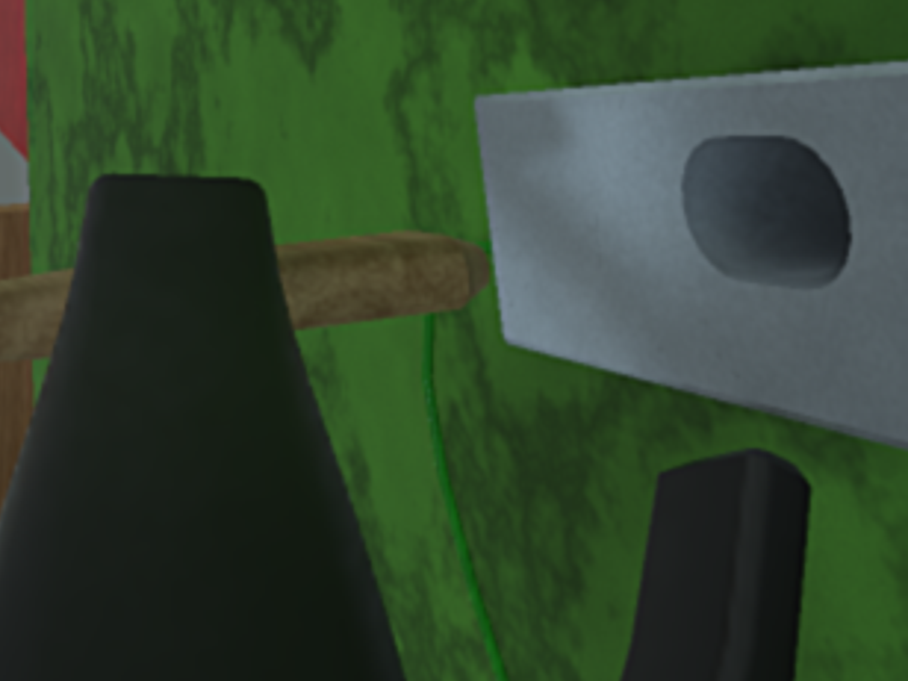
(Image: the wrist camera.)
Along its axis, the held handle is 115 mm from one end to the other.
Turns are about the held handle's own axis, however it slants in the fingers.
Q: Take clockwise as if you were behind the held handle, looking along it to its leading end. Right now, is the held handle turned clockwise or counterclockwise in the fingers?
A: counterclockwise

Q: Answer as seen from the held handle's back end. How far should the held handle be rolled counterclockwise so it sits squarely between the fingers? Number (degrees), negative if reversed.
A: -21

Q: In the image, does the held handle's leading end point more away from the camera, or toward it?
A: away
